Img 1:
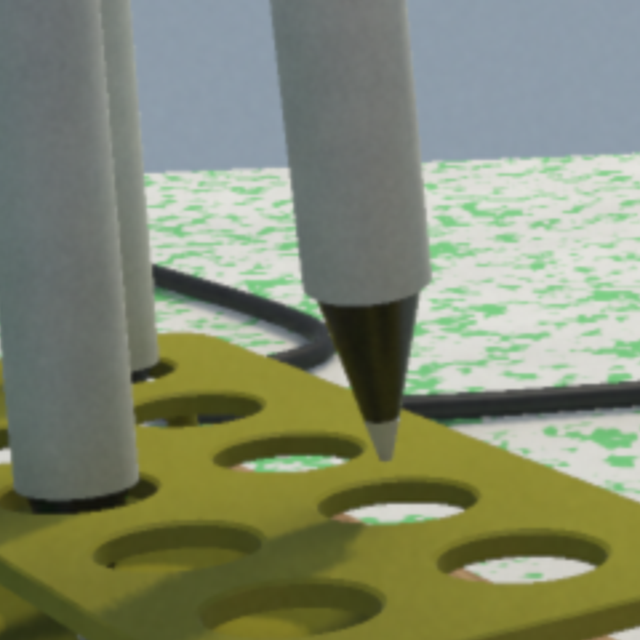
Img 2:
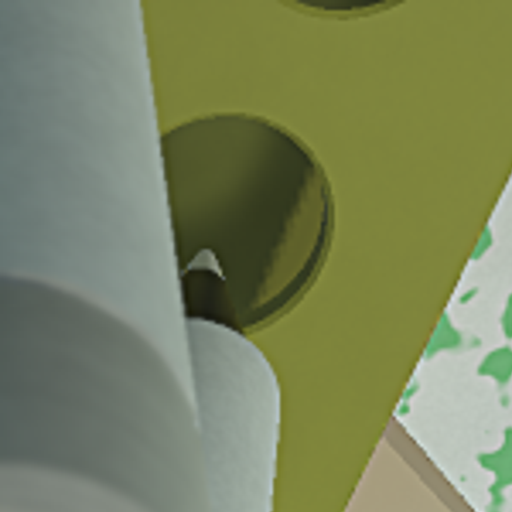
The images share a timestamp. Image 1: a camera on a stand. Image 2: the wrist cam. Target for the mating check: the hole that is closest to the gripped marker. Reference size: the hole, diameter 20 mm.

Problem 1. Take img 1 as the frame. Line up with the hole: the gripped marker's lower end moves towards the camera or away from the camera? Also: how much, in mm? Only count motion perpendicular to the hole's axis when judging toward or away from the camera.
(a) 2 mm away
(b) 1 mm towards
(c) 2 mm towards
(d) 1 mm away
d
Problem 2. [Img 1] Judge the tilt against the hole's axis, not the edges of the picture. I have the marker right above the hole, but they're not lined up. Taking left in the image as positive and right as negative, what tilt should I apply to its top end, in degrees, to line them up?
-2.3°
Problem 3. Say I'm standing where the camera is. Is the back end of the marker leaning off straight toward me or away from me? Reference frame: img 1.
Toward
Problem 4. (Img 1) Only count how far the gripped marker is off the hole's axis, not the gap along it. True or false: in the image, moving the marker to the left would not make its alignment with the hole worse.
False
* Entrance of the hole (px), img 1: (396, 499)
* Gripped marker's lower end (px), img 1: (385, 459)
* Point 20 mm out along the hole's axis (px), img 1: (387, 343)
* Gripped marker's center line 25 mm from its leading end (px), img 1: (366, 271)
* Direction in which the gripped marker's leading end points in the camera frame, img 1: [0.05, 0.91, 0.42]
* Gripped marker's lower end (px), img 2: (205, 257)
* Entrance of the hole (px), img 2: (216, 232)
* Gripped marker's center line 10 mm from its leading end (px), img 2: (196, 317)
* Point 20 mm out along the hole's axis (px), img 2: (234, 334)
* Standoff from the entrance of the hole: 6 mm
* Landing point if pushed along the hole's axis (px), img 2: (201, 231)
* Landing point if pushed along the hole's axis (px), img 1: (388, 501)
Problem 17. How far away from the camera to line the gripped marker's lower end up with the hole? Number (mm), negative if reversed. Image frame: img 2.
0
